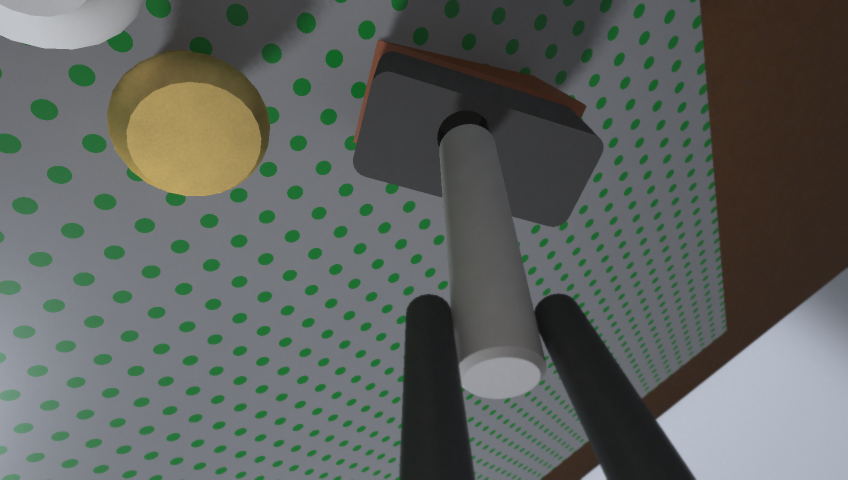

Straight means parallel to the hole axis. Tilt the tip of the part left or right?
Left

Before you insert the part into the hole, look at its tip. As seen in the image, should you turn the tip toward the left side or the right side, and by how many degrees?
The left side, 3 degrees

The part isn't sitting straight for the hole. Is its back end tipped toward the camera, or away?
Away
